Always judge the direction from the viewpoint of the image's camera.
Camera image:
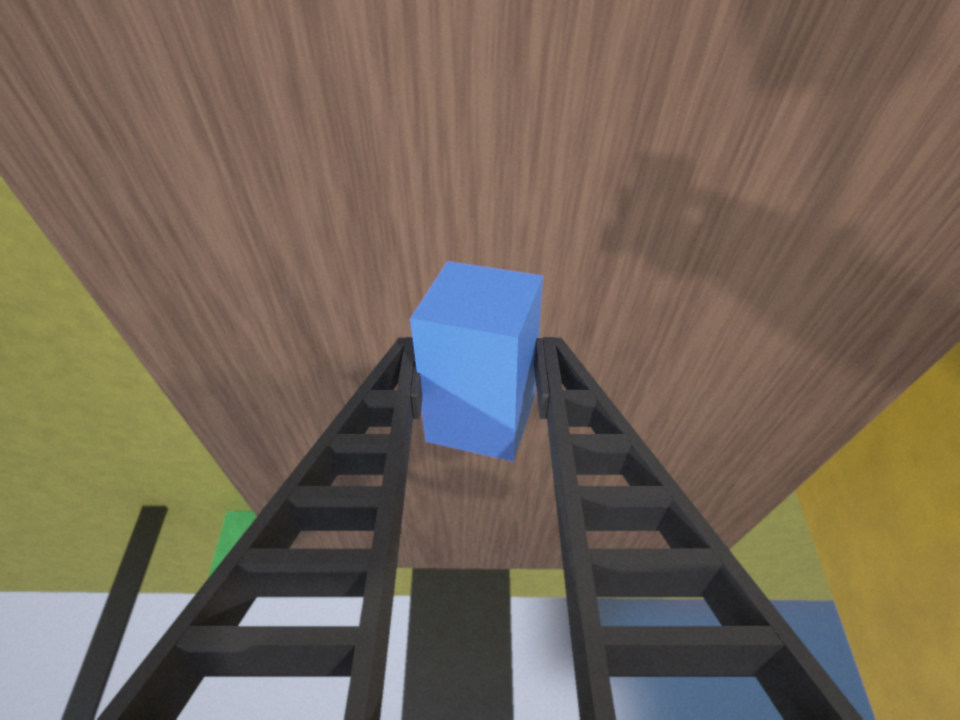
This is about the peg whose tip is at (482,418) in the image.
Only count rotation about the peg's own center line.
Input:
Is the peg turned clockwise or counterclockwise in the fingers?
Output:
Clockwise
